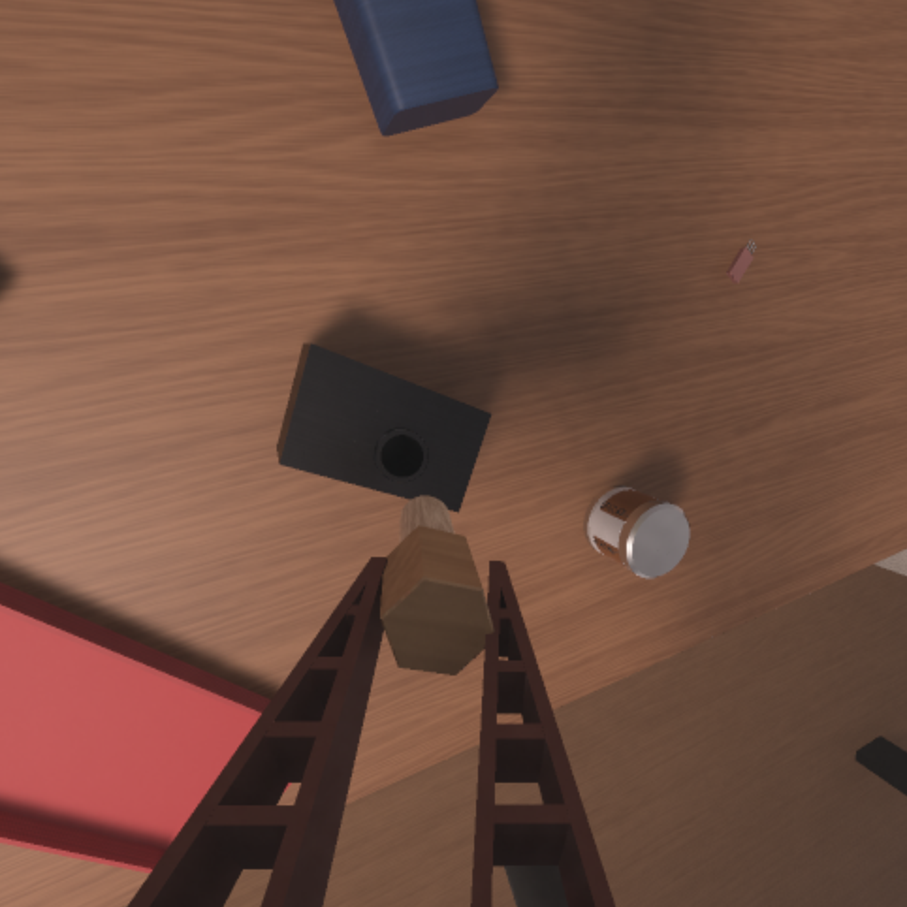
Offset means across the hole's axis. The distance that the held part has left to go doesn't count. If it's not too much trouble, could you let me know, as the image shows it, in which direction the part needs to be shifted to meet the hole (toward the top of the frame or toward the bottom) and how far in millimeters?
Toward the top of the frame, 12 mm
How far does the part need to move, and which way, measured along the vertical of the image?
12 mm toward the top
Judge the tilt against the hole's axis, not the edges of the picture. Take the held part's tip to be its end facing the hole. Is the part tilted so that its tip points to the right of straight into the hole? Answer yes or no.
yes
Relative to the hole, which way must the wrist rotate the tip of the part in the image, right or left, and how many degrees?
Left, 13 degrees
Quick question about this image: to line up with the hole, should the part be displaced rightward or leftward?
It should be displaced rightward.
